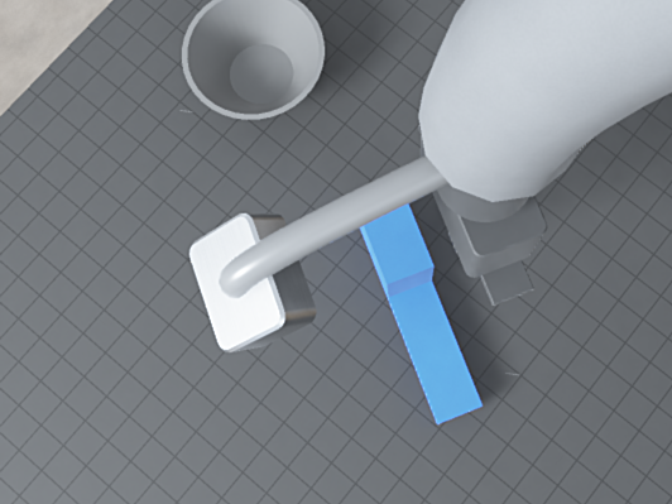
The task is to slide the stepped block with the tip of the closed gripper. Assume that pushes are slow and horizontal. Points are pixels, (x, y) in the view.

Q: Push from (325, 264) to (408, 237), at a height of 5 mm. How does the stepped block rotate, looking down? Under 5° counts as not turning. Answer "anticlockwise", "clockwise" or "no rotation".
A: clockwise

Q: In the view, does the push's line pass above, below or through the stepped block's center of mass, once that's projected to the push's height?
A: Above it

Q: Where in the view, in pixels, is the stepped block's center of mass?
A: (404, 272)

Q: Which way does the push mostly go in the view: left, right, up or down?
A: right
